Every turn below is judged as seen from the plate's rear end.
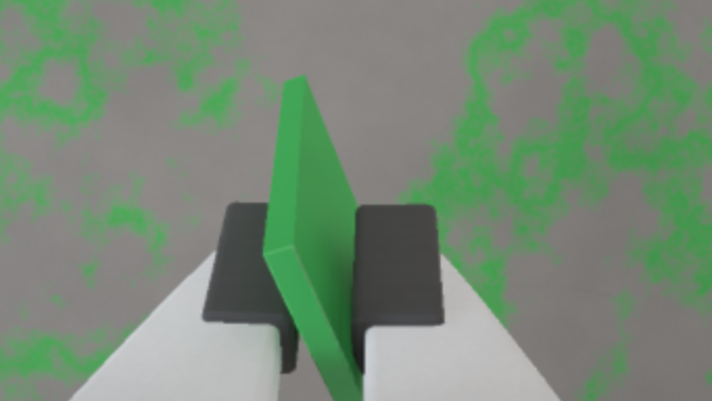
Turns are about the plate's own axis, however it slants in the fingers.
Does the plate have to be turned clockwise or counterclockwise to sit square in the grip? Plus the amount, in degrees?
clockwise, 19°
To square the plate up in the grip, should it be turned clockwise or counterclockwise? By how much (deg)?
clockwise, 19°
